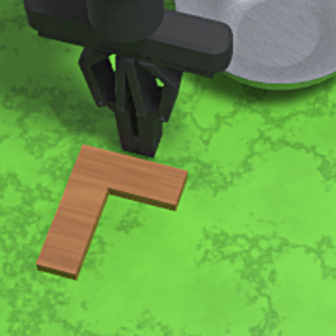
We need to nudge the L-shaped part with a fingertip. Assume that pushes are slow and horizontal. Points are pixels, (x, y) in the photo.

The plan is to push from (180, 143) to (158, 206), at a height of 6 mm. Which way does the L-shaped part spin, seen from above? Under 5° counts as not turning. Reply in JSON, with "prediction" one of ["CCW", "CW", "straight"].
{"prediction": "CW"}

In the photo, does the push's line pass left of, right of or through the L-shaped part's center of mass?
Right of it

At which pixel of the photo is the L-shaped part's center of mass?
(102, 201)

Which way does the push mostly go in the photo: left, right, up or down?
down
